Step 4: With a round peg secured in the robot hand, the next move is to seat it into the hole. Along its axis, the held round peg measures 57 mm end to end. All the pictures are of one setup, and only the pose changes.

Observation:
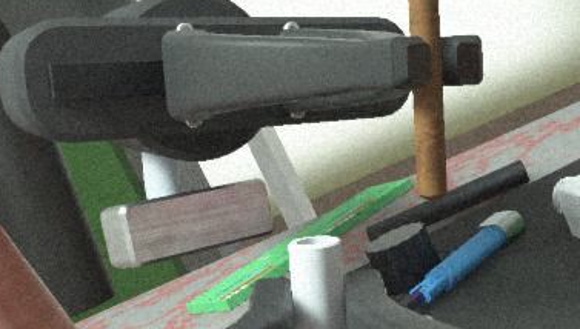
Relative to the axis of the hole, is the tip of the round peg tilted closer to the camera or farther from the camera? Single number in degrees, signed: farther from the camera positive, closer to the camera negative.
0
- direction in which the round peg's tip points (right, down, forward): [0.05, 0.99, 0.16]

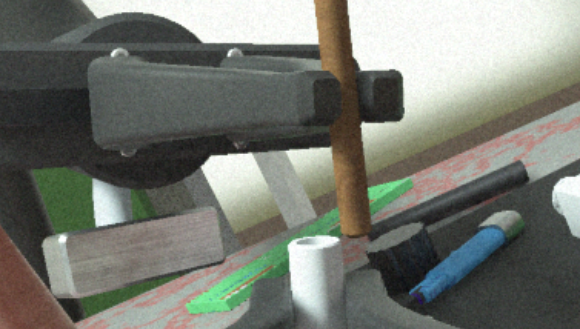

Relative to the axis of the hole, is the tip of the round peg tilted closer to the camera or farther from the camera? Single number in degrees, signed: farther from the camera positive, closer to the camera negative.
4
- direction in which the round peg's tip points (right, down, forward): [0.09, 0.97, 0.23]

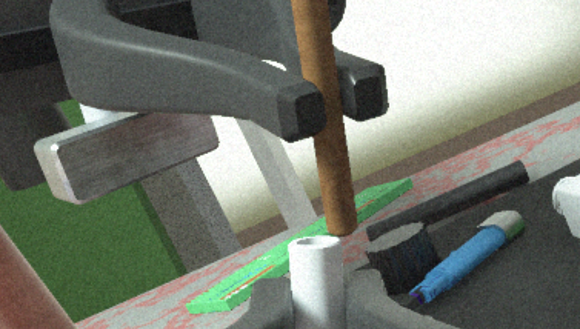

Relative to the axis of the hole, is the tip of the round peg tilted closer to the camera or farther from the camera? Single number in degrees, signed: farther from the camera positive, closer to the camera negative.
16
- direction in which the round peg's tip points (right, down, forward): [0.08, 0.90, 0.43]
